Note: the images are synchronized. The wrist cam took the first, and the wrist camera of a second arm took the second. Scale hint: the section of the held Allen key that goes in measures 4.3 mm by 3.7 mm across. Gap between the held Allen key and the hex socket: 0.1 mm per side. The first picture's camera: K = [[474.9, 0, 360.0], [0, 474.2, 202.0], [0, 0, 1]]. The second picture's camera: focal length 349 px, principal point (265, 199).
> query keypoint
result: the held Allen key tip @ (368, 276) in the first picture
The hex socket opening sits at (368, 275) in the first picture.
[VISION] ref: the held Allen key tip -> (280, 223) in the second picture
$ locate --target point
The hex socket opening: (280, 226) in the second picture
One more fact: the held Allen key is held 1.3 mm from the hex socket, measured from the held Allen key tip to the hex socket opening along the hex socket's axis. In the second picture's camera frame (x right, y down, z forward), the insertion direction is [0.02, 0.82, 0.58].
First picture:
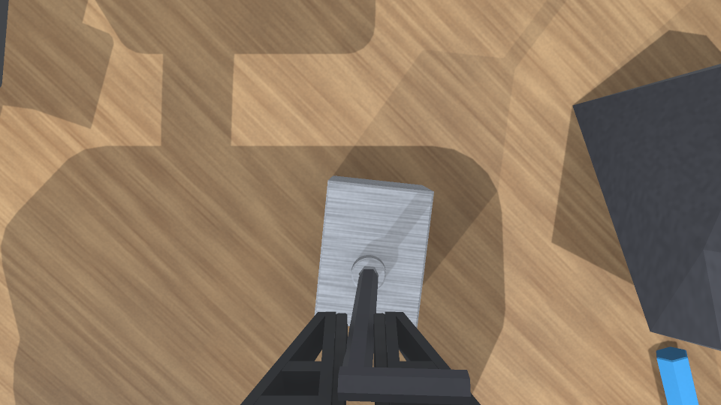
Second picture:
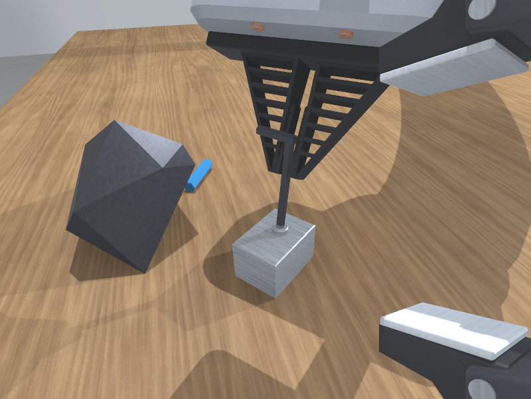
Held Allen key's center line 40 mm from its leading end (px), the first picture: (356, 374)
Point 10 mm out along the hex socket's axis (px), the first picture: (369, 287)
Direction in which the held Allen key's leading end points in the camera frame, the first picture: [0.06, -0.18, 0.98]
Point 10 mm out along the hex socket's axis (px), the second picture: (280, 208)
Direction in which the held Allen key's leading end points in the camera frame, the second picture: [-0.07, 0.83, 0.55]
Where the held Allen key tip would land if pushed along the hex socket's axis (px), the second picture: (280, 225)
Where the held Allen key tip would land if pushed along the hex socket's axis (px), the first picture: (368, 275)

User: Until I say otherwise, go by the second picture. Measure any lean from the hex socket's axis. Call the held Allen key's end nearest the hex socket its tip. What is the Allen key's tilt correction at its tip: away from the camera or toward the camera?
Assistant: The tip needs 2.1° away from the camera.

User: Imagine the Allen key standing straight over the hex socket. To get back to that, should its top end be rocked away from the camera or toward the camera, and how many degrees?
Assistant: Toward the camera, 2.1 degrees.

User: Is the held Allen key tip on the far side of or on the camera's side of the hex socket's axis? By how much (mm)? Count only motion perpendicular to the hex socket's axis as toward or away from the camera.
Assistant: Far side, 0.1 mm

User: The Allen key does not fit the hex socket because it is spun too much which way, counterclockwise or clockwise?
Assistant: counterclockwise

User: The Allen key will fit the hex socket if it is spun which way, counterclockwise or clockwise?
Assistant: clockwise
